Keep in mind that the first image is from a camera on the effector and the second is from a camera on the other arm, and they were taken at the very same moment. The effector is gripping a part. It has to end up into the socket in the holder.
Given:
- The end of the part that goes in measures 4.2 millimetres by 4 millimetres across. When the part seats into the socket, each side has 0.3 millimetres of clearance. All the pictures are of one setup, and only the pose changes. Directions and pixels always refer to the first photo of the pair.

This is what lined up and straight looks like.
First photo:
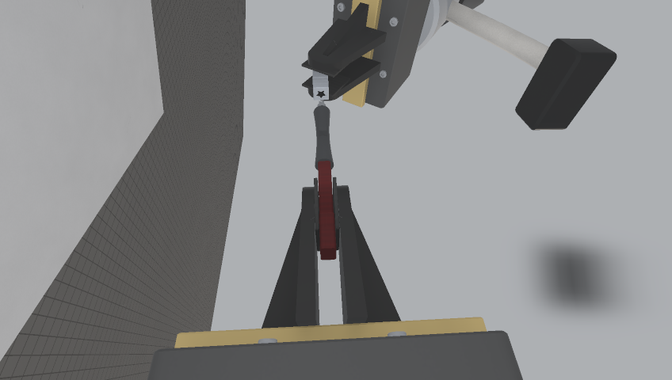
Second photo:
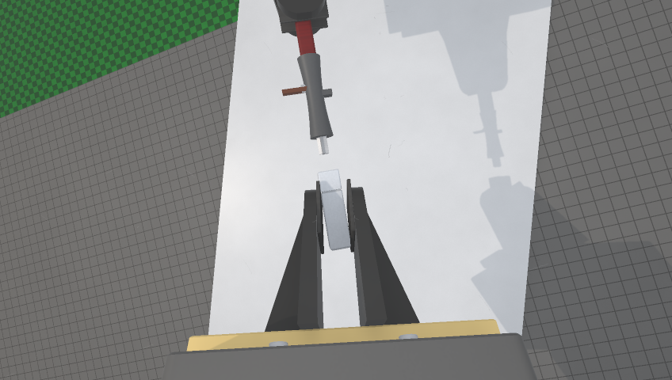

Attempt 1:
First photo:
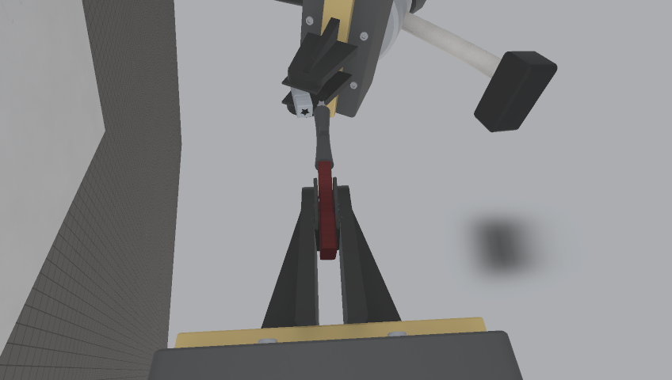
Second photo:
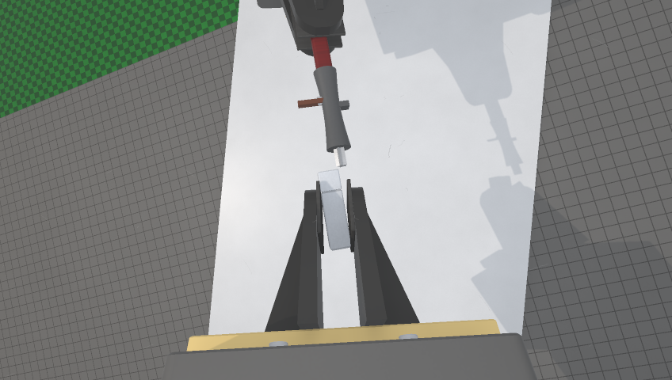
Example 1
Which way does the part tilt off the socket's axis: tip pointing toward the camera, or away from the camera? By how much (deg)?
away, 2.8 deg
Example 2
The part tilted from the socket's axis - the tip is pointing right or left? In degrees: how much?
right, 9.6 deg
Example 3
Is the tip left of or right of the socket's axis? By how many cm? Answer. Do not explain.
right, 0.95 cm
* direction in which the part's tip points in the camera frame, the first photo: [-0.05, -0.82, 0.56]

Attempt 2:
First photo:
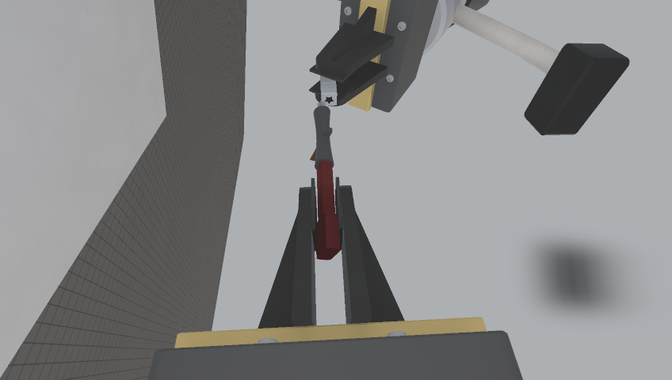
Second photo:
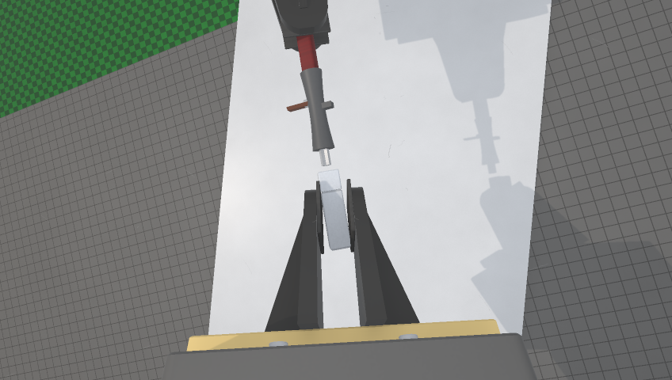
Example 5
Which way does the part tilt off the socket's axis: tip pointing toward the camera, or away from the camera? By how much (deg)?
0.0 deg
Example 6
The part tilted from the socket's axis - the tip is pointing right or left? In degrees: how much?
0.0 deg
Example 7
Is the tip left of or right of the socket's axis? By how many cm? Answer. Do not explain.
left, 0.41 cm
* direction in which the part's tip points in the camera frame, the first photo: [-0.05, -0.82, 0.56]

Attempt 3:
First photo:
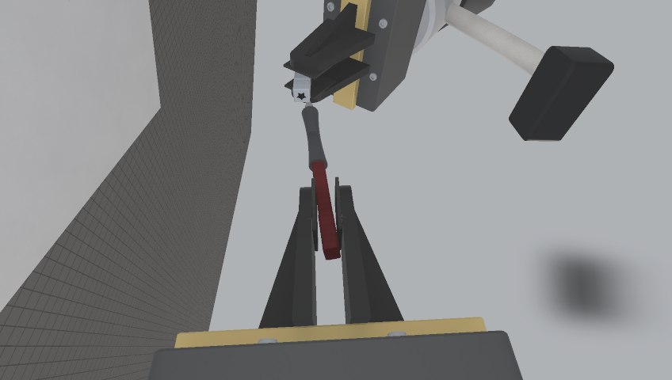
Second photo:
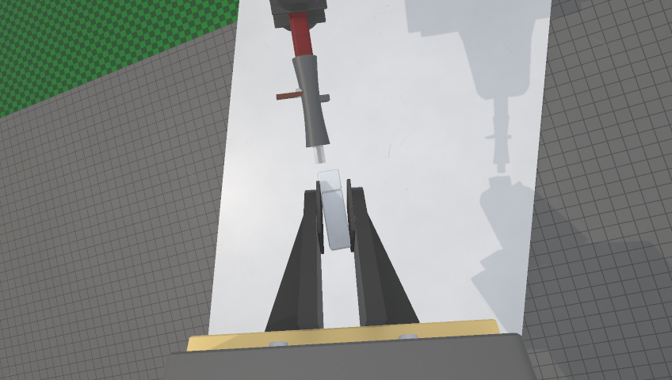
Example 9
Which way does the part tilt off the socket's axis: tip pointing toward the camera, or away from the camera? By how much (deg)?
away, 1.2 deg
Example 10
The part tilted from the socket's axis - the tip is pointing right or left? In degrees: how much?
left, 8.5 deg
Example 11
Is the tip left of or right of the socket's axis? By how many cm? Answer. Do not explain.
right, 0.40 cm
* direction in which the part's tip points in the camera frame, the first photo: [-0.15, -0.82, 0.56]

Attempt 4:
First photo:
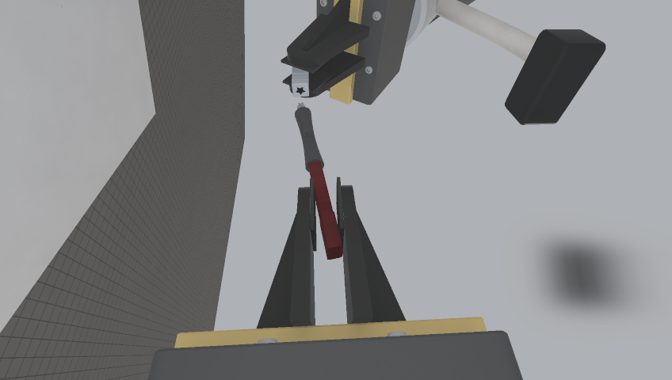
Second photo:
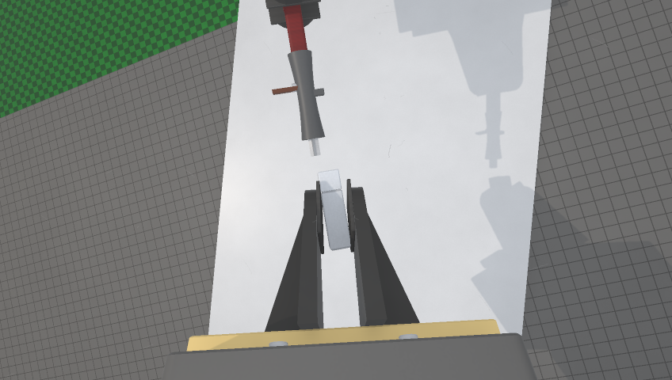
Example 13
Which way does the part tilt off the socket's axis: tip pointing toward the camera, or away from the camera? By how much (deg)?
away, 0.8 deg
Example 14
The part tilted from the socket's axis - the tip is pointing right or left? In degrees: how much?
left, 9.2 deg
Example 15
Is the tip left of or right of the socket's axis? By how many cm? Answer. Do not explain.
right, 0.03 cm
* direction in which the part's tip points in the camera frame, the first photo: [-0.21, -0.81, 0.55]
